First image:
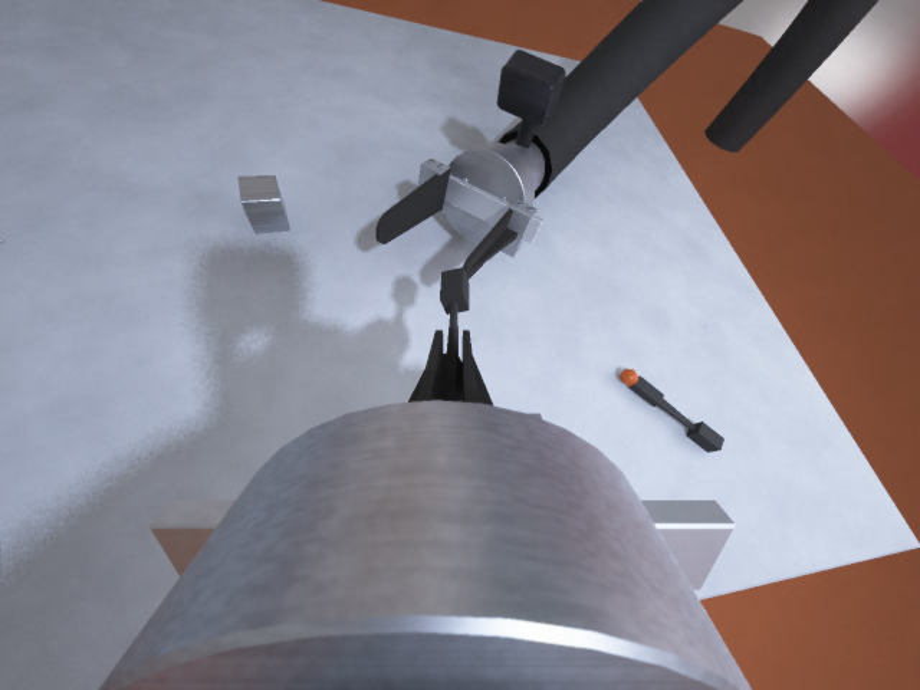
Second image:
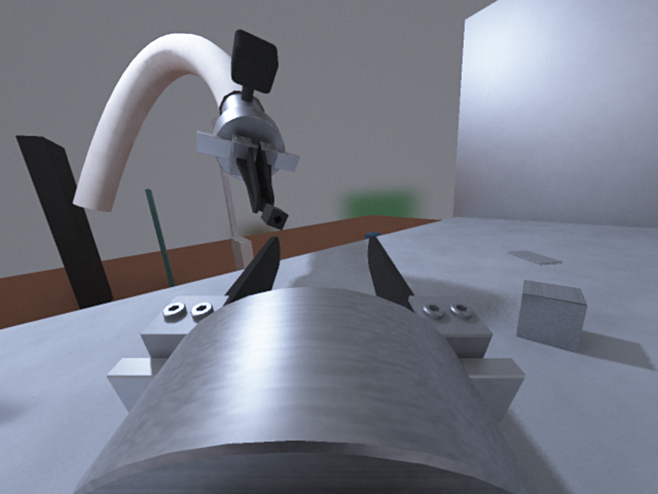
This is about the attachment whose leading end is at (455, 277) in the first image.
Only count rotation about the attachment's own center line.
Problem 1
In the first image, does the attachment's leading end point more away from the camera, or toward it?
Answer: Away

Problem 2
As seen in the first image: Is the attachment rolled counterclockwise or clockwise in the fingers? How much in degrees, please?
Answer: 16° counterclockwise

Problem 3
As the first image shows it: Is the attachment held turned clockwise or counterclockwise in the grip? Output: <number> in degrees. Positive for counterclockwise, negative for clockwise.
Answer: 16
